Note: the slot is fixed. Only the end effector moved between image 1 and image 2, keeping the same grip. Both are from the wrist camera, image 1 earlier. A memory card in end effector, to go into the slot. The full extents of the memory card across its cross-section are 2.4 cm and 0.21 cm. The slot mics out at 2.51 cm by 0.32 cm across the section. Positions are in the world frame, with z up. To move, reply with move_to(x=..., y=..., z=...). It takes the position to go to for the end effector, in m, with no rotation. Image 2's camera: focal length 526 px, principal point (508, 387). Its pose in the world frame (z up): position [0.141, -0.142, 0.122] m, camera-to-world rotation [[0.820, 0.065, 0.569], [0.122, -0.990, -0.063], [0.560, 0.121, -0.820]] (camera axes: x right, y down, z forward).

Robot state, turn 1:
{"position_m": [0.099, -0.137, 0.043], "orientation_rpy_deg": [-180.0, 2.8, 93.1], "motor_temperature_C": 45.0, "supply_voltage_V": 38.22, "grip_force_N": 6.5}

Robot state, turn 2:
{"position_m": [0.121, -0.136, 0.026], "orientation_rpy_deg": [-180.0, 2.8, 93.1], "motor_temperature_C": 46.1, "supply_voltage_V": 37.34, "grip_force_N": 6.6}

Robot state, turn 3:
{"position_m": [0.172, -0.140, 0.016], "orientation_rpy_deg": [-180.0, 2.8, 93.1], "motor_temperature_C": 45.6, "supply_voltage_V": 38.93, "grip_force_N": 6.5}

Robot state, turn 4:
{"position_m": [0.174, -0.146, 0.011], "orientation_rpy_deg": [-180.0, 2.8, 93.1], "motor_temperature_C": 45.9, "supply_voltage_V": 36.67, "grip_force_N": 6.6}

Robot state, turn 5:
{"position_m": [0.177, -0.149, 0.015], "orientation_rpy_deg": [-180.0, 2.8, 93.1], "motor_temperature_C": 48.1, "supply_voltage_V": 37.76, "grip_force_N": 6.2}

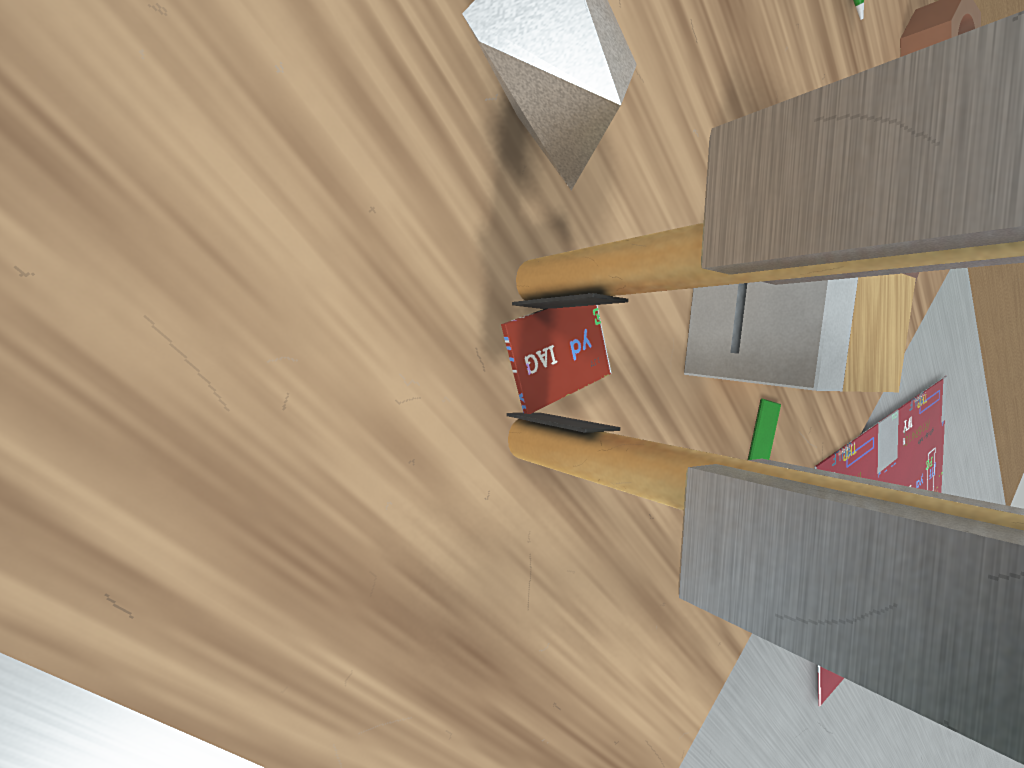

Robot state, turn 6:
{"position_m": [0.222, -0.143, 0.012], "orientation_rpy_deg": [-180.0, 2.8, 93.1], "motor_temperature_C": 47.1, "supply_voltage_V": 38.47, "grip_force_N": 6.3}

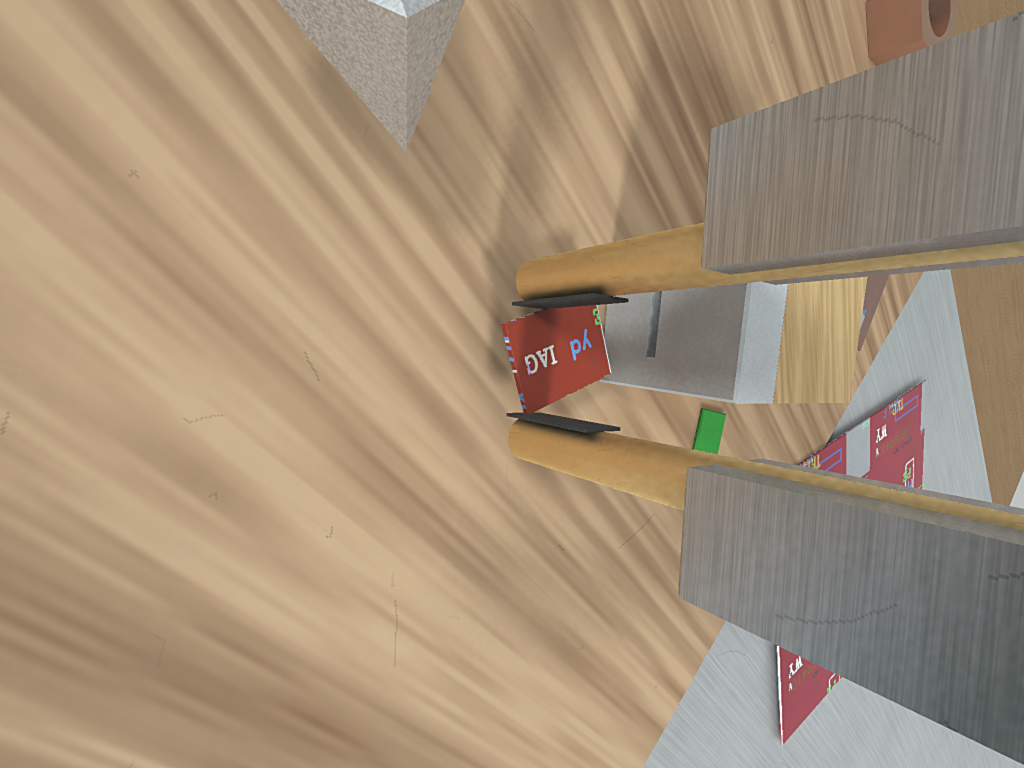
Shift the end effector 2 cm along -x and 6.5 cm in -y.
move_to(x=0.202, y=-0.208, z=0.012)

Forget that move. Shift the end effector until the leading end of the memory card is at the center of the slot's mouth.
move_to(x=0.235, y=-0.135, z=0.019)

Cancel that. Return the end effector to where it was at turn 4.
move_to(x=0.174, y=-0.146, z=0.011)
